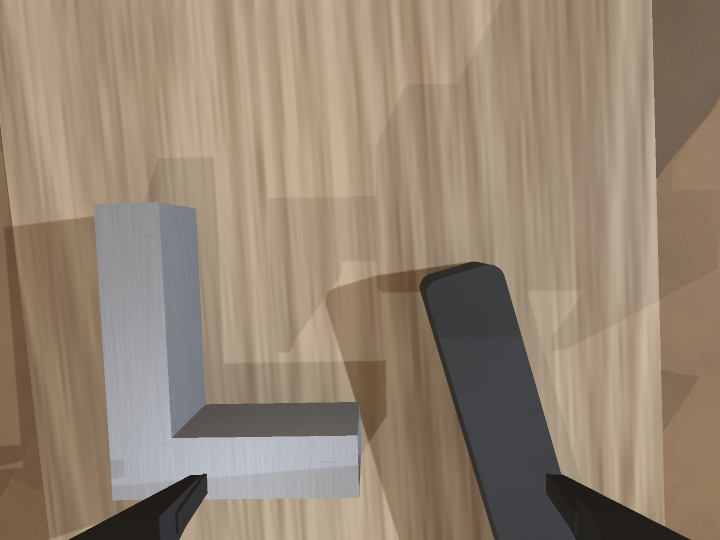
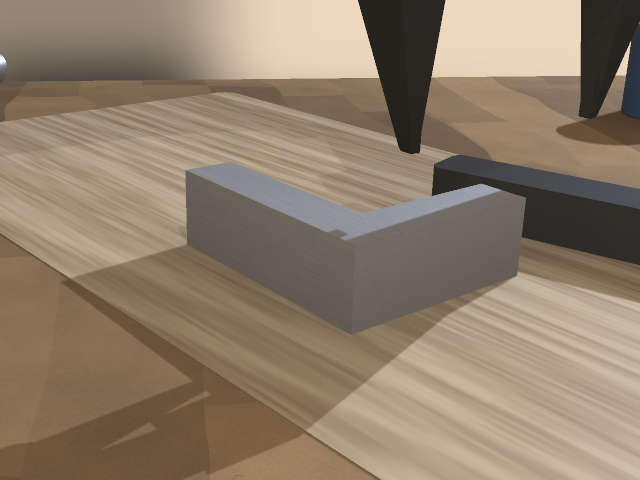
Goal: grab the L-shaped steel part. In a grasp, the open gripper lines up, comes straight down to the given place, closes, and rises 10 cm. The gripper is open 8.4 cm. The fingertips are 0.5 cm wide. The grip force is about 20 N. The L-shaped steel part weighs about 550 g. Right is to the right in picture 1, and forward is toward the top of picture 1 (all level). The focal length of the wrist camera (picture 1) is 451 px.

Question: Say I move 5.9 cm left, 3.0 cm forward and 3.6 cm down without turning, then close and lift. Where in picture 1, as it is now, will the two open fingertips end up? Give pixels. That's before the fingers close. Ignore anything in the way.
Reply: (69, 333) and (323, 330)

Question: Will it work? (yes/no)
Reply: yes

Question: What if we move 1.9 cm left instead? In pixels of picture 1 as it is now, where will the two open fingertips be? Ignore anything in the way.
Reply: (134, 482) and (469, 481)
